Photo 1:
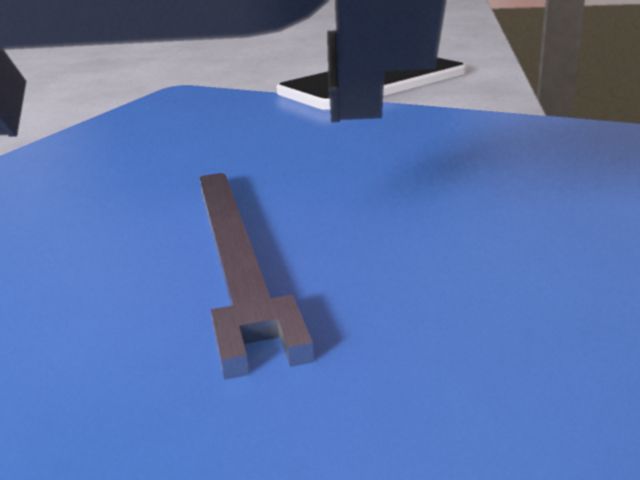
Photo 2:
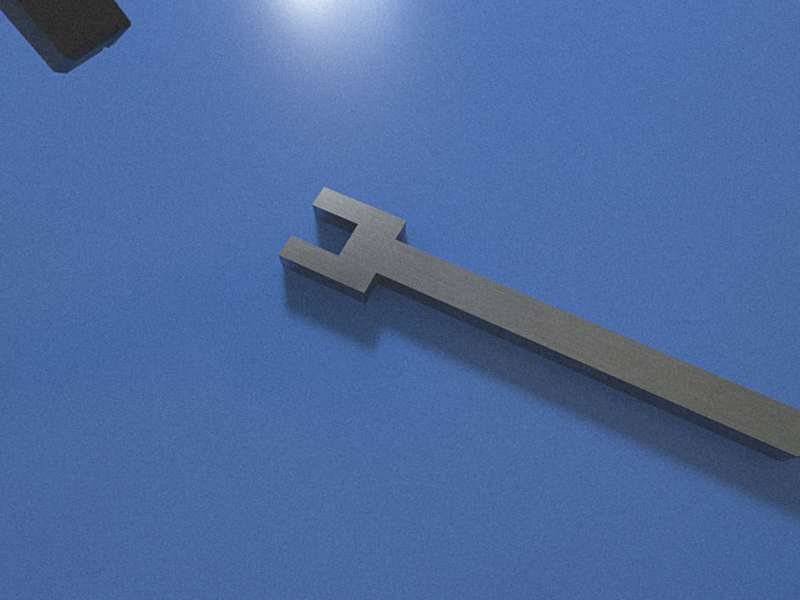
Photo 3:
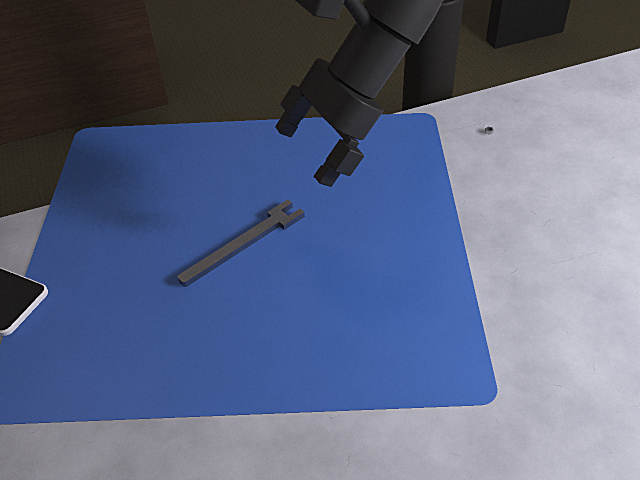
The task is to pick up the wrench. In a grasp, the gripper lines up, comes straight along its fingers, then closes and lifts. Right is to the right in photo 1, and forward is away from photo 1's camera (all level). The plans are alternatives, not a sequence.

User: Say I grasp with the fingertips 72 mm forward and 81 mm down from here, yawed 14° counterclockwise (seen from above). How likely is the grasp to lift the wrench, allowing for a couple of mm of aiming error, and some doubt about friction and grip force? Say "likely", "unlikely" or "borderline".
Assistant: likely

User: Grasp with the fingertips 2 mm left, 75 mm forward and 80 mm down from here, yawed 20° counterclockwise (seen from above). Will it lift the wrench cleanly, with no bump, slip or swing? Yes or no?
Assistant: Yes

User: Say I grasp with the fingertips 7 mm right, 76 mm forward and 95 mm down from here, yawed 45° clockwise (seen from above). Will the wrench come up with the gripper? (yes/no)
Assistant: no

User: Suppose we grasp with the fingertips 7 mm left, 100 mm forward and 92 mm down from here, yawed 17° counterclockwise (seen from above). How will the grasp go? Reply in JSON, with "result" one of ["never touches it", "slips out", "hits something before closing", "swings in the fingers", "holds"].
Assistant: {"result": "hits something before closing"}

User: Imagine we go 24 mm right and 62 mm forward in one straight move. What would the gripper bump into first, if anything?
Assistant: Nothing

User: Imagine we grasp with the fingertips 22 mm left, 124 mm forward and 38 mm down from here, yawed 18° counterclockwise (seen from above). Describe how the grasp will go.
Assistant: The fingers miss it, and close on air.
